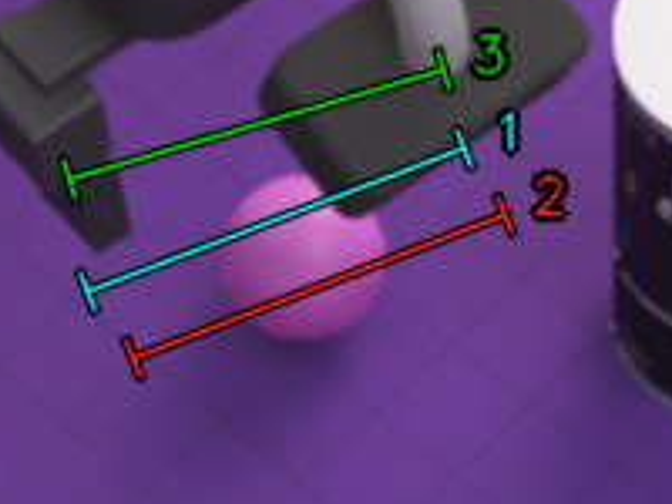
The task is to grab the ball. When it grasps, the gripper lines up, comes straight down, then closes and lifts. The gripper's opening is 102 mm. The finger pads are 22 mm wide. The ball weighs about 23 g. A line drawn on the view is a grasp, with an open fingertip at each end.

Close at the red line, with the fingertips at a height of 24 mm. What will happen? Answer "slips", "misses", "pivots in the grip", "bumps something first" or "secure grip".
secure grip
